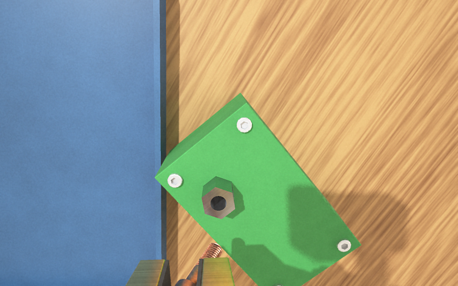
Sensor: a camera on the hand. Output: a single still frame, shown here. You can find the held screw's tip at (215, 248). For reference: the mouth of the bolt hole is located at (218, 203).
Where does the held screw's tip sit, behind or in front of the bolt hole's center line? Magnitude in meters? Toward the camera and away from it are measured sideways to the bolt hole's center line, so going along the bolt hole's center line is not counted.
behind, 0.011 m

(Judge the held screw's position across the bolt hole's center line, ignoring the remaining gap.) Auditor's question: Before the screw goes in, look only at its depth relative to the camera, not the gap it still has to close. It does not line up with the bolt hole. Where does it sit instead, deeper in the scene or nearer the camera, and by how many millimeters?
Deeper in the scene, 11 mm

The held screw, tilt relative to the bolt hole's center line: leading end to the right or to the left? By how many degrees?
right, 24°

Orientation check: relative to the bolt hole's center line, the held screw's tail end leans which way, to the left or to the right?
left

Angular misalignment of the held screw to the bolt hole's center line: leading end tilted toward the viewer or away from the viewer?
toward

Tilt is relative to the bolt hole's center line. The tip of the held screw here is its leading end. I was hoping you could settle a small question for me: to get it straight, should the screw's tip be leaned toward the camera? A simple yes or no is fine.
No
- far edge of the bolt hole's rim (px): (218, 210)
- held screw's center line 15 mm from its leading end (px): (193, 283)
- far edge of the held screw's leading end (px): (216, 254)
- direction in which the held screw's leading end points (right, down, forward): [0.38, -0.35, 0.86]
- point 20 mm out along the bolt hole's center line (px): (217, 235)
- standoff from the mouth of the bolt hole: 0.010 m
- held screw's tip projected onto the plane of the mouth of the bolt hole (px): (216, 231)
